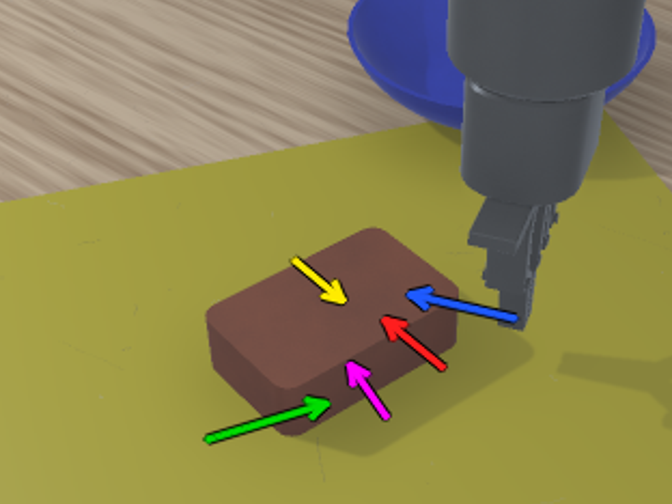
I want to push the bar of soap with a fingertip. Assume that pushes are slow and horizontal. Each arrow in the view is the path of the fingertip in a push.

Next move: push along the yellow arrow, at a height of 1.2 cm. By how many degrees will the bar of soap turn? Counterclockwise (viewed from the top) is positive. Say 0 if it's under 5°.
-15
